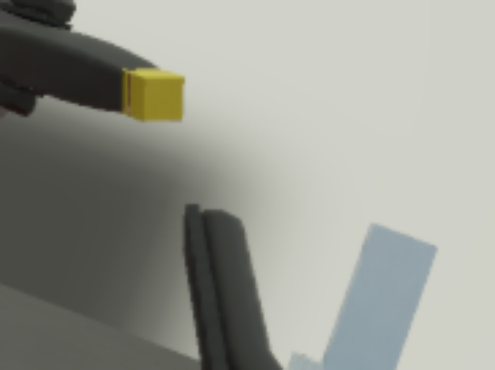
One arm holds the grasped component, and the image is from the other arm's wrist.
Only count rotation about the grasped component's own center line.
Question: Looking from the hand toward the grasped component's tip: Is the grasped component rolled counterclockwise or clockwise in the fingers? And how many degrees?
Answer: 22 degrees clockwise
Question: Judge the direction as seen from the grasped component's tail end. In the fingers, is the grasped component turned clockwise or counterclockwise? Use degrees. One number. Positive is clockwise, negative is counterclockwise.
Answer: 22
